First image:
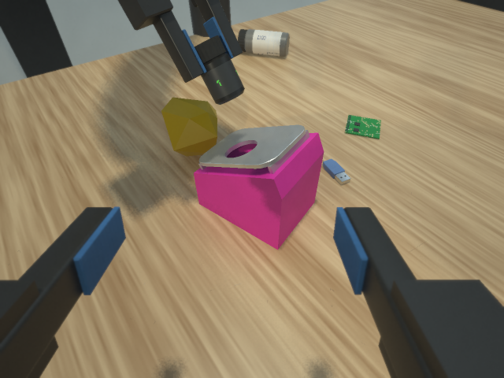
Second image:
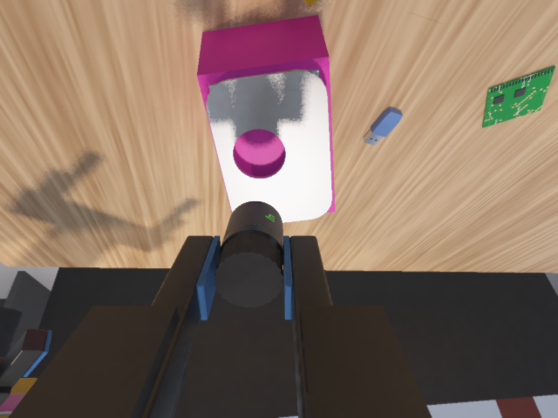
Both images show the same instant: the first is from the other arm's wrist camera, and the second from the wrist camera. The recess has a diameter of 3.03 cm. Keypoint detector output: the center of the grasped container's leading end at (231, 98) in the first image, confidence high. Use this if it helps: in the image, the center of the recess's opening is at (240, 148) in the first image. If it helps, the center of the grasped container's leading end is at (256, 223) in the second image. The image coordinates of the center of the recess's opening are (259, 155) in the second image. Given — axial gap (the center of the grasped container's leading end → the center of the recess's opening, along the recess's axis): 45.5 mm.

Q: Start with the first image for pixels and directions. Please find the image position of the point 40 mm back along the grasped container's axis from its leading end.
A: (205, 47)

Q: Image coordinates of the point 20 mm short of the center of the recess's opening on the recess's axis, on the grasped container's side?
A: (232, 127)

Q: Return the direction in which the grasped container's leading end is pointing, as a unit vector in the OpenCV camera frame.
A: [0.43, 0.83, 0.36]

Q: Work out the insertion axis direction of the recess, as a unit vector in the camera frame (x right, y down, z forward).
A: [0.35, 0.82, 0.45]

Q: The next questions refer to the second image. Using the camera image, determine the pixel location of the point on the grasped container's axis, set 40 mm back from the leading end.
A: (249, 275)

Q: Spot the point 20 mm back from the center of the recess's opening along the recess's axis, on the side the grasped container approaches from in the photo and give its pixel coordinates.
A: (257, 170)

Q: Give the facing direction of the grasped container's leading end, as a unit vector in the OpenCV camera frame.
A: [-0.01, -0.42, 0.91]

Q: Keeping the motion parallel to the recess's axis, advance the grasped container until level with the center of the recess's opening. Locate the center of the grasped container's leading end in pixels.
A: (260, 179)

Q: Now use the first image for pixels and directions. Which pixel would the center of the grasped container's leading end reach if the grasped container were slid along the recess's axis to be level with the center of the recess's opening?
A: (252, 149)

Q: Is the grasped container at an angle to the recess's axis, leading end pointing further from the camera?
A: No

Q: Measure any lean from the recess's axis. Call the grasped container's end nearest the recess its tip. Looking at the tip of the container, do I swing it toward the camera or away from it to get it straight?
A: Away

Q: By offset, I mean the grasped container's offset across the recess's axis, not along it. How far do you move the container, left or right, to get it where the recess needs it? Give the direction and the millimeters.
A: 8.6 mm left

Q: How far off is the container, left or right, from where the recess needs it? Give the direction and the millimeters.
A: 8.6 mm right

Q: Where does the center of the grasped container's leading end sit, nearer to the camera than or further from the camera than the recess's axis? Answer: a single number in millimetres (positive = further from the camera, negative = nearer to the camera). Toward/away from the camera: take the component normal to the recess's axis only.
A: -12.8

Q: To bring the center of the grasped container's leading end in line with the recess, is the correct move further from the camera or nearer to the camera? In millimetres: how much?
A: Further, 12.8 mm

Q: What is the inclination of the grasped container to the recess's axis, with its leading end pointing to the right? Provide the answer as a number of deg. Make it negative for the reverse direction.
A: +4

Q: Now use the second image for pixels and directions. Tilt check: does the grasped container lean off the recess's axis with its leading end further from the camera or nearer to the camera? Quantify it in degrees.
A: Further, 7°
